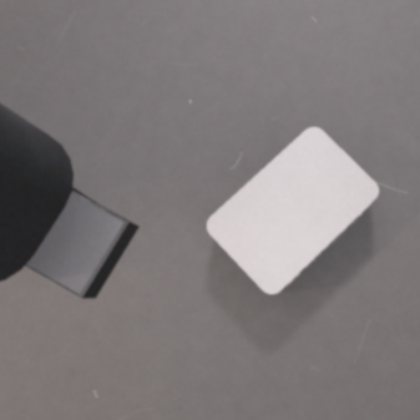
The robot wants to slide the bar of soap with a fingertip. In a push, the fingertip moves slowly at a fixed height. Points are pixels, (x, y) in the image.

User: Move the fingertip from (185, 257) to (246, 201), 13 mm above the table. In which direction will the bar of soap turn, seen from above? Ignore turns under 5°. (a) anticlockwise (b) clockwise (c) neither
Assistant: b
